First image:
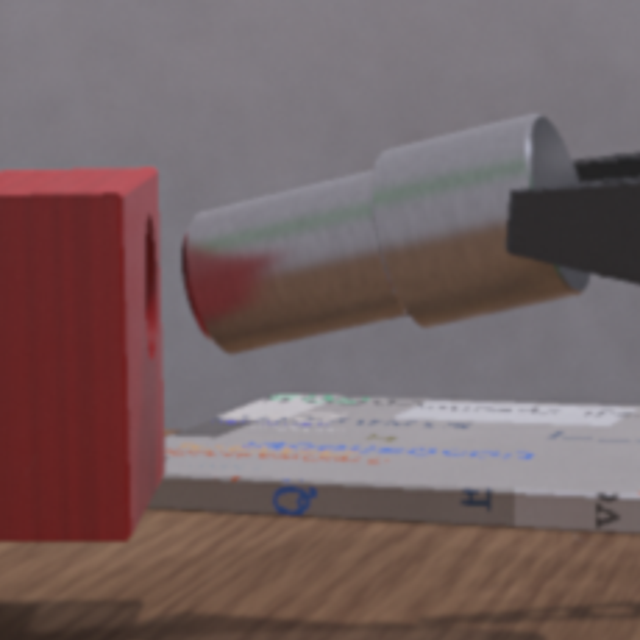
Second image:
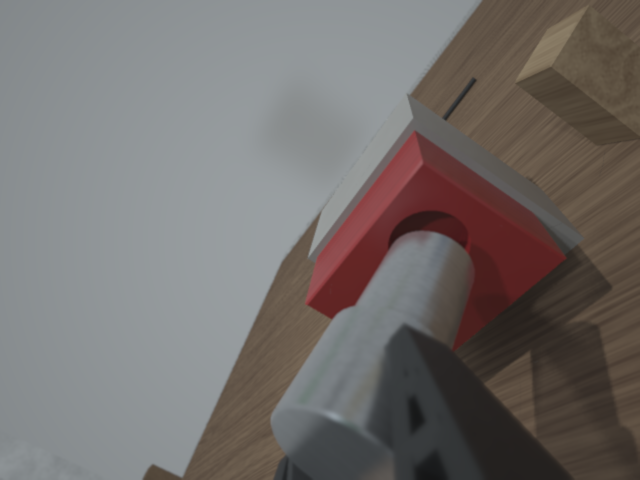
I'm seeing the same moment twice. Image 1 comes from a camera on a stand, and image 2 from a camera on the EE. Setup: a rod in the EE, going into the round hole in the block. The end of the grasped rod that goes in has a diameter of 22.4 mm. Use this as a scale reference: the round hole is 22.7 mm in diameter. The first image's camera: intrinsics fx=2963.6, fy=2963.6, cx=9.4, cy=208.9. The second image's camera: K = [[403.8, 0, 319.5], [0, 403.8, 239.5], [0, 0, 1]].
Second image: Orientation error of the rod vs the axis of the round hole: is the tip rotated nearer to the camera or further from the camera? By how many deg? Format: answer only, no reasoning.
Nearer, 1 degree
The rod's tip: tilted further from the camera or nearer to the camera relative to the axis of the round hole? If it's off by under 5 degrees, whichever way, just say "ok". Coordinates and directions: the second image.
ok
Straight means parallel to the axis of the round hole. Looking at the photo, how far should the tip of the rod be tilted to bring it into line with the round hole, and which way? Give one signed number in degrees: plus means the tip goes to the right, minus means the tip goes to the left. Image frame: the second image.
-21°
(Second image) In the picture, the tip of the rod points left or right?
right
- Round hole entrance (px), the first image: (150, 286)
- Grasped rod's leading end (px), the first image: (206, 286)
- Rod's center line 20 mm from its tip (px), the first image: (326, 258)
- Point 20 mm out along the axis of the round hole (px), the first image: (281, 284)
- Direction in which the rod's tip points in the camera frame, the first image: [-0.88, 0.22, 0.42]
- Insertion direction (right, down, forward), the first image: [-0.99, 0.02, 0.14]
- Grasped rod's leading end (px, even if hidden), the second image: (431, 263)
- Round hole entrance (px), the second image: (428, 246)
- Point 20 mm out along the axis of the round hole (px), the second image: (436, 288)
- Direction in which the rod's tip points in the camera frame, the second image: [0.46, -0.54, 0.70]
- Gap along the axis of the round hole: 9 mm
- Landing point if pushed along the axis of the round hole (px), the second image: (428, 246)
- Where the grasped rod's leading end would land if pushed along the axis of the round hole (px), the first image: (150, 286)
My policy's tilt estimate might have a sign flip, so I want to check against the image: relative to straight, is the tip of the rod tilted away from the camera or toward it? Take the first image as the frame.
The tip is tilted away from the camera.
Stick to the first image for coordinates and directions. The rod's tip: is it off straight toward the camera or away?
Away, by 18°.
